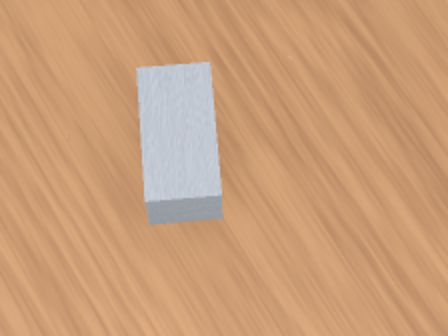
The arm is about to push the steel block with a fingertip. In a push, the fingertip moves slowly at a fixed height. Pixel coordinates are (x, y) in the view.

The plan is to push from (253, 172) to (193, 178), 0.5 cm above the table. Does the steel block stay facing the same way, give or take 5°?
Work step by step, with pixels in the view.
In the view, it goes mostly left.
The center of mass is at (179, 143). Projected to the push's height, it's at (180, 152).
The push's line passes below the center of mass.
Pushing left, below the center of mass, turns it clockwise.
Answer: No.
